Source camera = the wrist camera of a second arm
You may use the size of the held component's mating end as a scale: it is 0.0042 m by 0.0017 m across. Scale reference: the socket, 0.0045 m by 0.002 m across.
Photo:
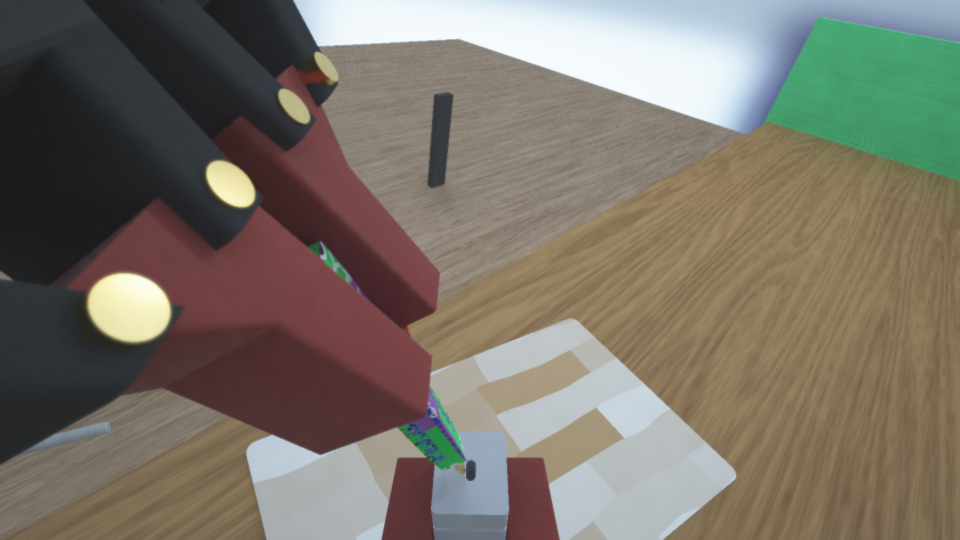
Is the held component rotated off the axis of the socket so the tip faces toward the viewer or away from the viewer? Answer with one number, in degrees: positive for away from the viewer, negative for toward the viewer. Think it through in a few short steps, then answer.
Tip at (460, 465)
10 mm back along its center line: (443, 442)
If it were straight, that would be at (460, 438)
The difference has a component of 2.3 px toward the viewer
At about 4.75 px/mm, that's 2.3 / 4.75 = 0.5 mm
Its tail end leans asin(0.5 / 10) = 3° that way, so its tip points away from the viewer
So: 3
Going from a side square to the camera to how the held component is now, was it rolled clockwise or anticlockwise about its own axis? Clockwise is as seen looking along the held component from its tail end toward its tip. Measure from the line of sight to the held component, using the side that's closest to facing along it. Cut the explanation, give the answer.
Clockwise
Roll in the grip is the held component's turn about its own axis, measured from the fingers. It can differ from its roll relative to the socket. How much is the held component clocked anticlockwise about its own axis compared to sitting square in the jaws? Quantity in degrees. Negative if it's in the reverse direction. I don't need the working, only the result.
17
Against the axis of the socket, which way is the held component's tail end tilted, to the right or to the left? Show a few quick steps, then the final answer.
Tip at (460, 465)
10 mm back along its center line: (443, 442)
If it were straight, that would be at (460, 438)
The difference has a component of 17.2 px to the left
At about 5.17 px/mm, that's 17.2 / 5.17 = 3.3 mm
Its tail end leans asin(3.3 / 10) = 19° that way, so its tip points to the right
So: Left
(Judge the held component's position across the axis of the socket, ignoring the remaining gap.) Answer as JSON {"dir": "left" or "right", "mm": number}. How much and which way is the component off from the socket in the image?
{"dir": "left", "mm": 2.1}
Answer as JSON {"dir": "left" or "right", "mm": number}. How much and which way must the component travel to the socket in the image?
{"dir": "right", "mm": 2.1}
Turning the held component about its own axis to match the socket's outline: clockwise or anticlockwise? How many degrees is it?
Clockwise, 17 degrees
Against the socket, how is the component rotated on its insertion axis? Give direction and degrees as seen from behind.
Anticlockwise 17°
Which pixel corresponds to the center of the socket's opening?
(470, 470)
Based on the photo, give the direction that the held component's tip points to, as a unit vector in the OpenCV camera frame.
[0.33, 0.72, 0.61]
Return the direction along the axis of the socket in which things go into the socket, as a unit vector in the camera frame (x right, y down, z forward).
[0.00, 0.80, 0.60]
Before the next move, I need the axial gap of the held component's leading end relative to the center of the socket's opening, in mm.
1.9 mm
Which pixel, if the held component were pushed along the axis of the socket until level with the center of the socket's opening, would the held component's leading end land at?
(460, 470)
